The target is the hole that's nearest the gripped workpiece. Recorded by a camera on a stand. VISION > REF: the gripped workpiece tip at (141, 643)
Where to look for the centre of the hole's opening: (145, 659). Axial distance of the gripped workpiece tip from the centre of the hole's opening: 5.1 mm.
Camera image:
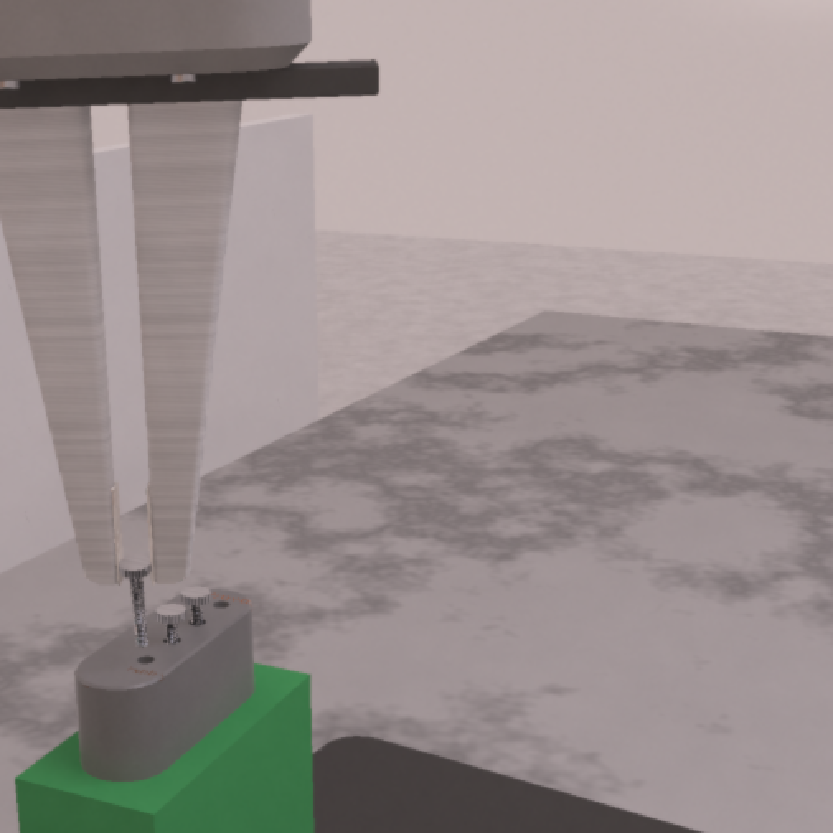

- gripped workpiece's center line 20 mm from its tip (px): (135, 566)
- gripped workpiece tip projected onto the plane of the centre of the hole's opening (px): (143, 664)
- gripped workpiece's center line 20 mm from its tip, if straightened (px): (137, 560)

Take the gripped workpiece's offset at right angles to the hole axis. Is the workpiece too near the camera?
Yes

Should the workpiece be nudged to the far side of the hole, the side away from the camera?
Yes
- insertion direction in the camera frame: [0.04, 0.96, 0.29]
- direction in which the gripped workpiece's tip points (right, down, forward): [0.05, 0.90, 0.43]
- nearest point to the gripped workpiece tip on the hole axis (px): (144, 639)
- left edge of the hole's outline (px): (136, 660)

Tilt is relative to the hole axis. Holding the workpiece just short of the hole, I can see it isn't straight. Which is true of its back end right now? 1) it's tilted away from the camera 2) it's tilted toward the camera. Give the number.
2

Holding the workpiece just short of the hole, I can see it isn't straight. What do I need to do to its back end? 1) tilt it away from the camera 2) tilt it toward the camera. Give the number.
1
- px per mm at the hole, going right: 4.4
